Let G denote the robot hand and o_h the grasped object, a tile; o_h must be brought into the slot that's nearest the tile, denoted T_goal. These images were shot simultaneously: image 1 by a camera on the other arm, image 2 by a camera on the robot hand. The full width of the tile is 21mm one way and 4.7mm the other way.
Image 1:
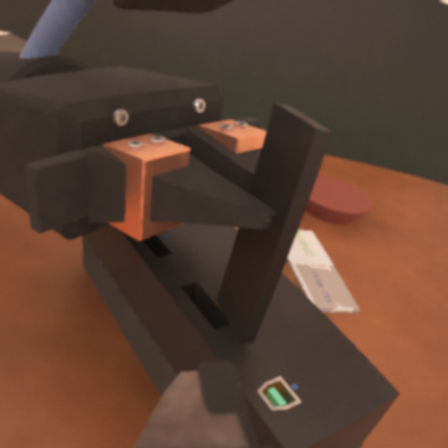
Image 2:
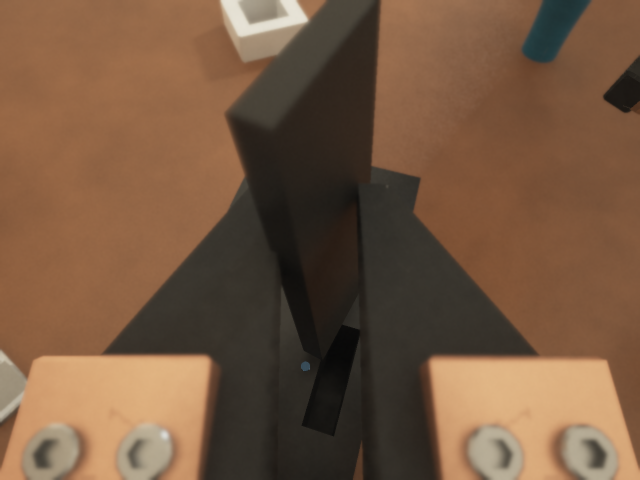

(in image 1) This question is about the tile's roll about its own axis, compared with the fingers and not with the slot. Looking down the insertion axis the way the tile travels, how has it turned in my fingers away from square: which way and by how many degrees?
Clockwise, 29 degrees
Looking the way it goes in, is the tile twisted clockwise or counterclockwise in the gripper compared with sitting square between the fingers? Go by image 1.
It's twisted clockwise in the gripper.
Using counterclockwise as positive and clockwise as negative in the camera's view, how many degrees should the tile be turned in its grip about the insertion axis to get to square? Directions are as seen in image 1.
+29°
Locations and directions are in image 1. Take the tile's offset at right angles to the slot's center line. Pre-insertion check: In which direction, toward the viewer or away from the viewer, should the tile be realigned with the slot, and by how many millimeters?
Away from the viewer, 7.3 mm
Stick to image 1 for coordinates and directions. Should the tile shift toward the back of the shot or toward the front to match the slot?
Toward the back
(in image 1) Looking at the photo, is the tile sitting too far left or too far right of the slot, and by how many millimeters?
Too far right, 10.5 mm
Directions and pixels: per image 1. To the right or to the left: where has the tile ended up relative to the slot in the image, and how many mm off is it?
To the right, 10.5 mm
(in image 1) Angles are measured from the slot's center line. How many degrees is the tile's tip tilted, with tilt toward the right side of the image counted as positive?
-4°
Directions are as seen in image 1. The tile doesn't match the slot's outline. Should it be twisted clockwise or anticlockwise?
anticlockwise
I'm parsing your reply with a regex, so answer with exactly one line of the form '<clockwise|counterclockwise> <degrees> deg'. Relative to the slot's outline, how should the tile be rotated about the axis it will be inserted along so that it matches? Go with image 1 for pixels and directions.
counterclockwise 12 deg
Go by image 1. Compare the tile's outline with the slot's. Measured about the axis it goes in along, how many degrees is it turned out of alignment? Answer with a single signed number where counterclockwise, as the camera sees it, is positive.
-12 degrees
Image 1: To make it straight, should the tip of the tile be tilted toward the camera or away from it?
The tip should be tilted 3° away from the camera.
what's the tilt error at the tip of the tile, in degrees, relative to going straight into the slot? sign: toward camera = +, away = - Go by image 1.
+3°
